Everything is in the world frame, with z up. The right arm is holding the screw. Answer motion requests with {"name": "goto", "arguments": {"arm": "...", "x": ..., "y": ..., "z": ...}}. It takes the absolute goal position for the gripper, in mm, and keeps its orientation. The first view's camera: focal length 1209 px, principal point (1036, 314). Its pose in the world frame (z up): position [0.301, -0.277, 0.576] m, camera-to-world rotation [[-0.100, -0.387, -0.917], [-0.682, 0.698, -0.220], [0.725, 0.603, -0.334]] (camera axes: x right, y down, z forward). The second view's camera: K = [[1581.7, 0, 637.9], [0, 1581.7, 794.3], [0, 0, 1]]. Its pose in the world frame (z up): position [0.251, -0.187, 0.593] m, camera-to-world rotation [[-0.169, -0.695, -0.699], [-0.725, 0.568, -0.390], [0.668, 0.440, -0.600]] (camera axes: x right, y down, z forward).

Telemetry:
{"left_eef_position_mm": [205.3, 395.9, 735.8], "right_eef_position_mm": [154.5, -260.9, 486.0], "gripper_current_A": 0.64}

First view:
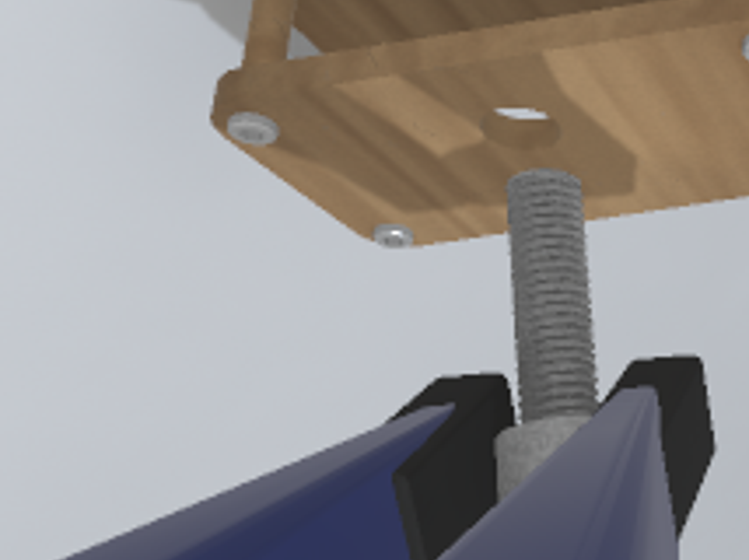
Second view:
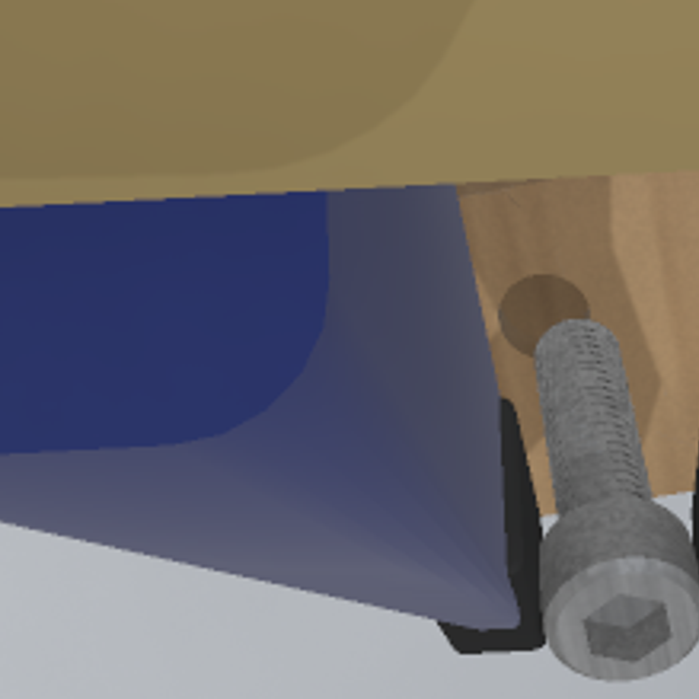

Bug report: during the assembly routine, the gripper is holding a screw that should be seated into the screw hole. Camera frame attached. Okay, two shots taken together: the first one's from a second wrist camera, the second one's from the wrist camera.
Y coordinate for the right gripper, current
-260.9

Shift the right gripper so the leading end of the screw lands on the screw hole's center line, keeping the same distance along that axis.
{"name": "goto", "arguments": {"arm": "right", "x": 154.9, "y": -258.1, "z": 483.7}}
